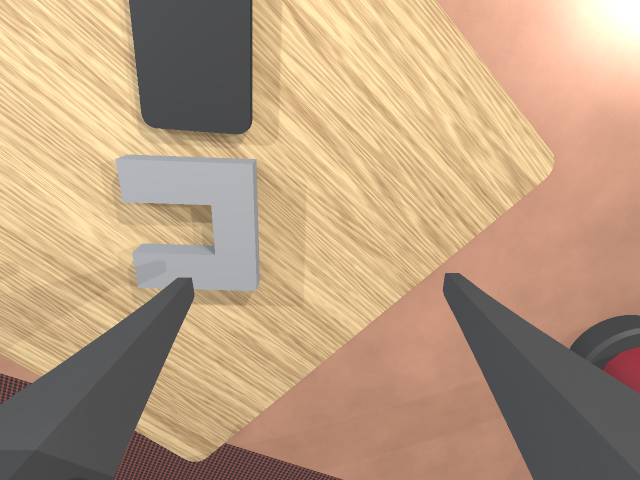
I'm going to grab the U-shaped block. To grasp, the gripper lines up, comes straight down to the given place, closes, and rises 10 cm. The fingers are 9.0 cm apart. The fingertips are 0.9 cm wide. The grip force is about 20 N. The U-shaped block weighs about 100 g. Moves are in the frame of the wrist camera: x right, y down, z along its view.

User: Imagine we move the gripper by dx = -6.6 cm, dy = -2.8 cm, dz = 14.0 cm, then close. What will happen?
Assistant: It's held firmly, and lifts cleanly.

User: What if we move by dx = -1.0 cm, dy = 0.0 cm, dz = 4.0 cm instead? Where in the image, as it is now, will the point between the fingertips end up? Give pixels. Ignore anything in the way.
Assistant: (298, 273)

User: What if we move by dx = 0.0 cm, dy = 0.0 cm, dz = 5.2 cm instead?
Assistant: (318, 271)

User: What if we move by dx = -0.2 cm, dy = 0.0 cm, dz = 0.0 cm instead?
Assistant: (312, 283)

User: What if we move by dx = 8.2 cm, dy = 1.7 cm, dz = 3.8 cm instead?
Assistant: (497, 309)
